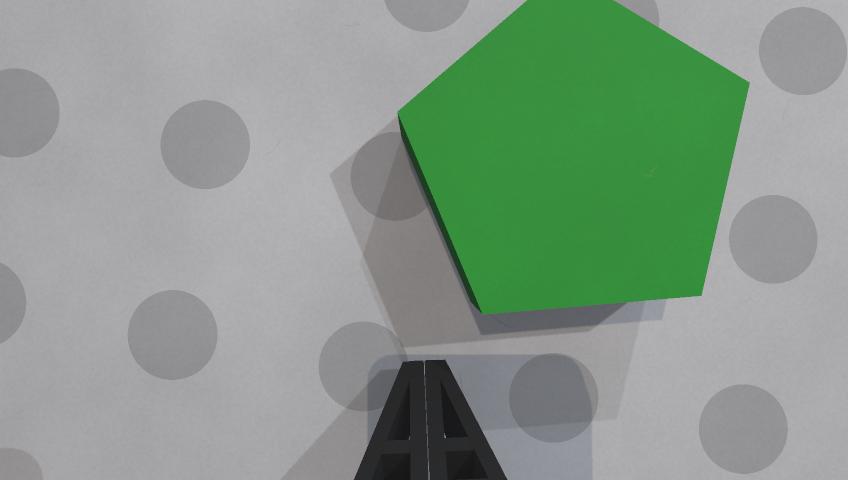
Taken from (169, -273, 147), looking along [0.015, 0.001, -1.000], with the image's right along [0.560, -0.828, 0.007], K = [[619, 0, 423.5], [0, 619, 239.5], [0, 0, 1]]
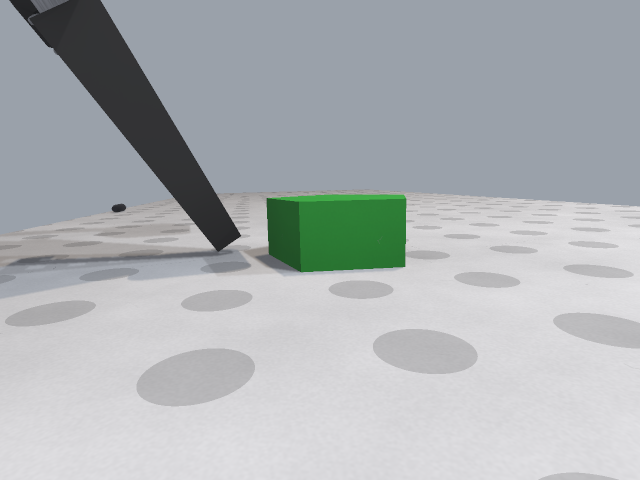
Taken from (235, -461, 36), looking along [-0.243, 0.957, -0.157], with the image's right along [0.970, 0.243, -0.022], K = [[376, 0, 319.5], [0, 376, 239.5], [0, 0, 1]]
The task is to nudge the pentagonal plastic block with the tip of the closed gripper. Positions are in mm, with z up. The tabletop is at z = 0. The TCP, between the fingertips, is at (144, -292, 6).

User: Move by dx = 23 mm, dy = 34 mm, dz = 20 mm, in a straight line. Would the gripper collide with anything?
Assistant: No

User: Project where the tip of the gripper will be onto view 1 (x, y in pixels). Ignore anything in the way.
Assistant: (347, 211)

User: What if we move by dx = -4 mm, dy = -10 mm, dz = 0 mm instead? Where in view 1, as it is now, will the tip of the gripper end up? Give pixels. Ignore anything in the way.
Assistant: (452, 424)

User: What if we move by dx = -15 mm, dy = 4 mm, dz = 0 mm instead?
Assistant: (371, 428)
